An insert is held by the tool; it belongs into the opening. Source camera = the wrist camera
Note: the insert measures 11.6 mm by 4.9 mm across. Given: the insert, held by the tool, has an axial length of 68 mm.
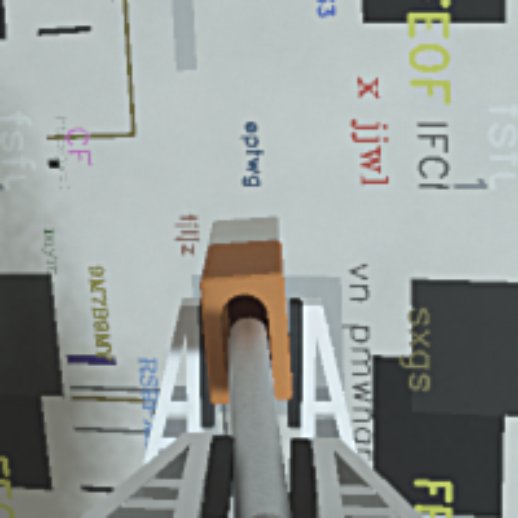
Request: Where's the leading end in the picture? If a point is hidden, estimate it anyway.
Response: (247, 357)
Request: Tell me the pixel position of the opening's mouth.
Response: (246, 340)
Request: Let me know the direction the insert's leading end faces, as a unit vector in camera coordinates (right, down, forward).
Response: [-0.05, -0.35, 0.93]
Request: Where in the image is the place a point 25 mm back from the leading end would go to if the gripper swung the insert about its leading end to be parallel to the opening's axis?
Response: (244, 419)
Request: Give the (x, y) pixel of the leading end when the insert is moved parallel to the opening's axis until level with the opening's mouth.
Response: (247, 352)
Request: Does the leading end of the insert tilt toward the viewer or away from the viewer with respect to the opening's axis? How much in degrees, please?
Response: 1° away
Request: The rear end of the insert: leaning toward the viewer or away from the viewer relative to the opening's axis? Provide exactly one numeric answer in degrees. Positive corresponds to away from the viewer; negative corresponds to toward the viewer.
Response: -1
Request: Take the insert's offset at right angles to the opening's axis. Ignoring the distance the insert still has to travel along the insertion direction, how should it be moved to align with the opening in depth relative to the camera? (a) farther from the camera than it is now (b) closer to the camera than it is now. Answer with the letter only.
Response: b
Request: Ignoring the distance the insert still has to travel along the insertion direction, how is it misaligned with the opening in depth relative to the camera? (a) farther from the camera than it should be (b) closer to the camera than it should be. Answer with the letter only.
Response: a
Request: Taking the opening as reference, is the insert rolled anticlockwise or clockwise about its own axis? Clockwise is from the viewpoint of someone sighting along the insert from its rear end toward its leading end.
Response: Clockwise
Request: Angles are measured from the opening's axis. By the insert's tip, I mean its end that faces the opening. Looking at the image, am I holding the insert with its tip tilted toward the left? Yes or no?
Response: Yes
